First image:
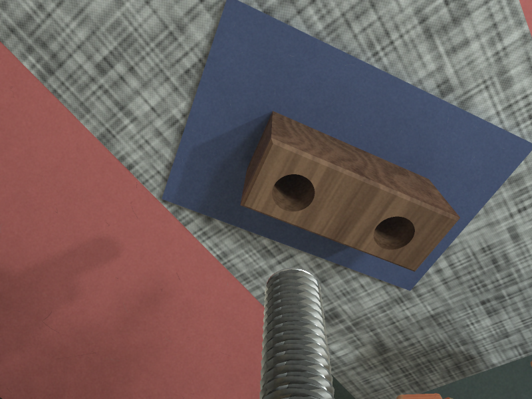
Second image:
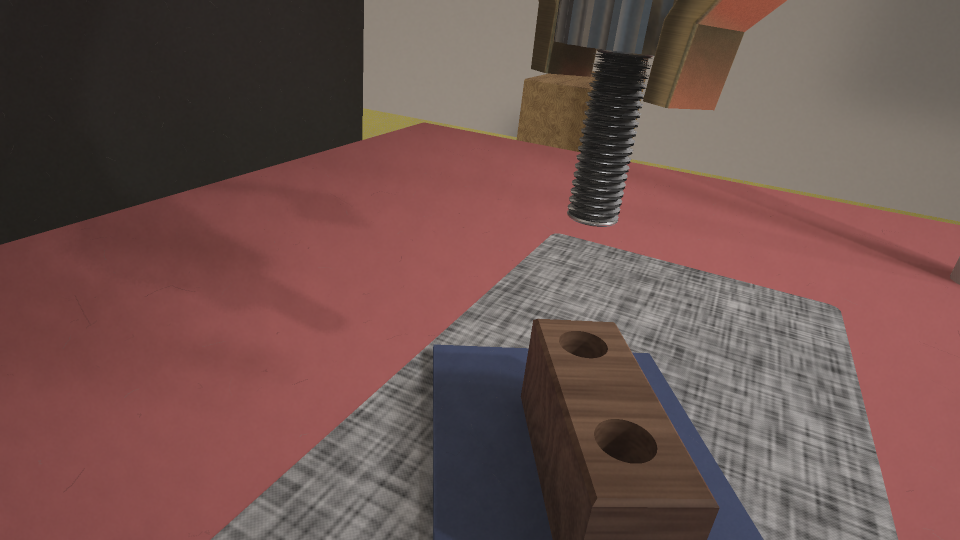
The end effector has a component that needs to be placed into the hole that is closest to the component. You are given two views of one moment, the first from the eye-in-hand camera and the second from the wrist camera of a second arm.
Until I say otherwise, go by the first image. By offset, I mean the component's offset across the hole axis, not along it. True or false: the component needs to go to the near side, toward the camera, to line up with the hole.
True
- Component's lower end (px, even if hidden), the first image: (292, 287)
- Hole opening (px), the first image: (293, 193)
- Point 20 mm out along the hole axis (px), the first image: (294, 215)
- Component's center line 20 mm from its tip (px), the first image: (294, 332)
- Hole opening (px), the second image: (583, 344)
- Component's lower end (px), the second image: (591, 218)
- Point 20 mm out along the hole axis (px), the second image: (592, 303)
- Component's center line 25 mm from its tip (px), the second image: (604, 153)
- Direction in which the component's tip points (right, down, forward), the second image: [-0.10, 0.90, 0.42]
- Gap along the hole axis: 57.2 mm
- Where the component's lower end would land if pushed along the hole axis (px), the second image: (566, 344)
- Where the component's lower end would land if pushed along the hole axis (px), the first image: (288, 206)
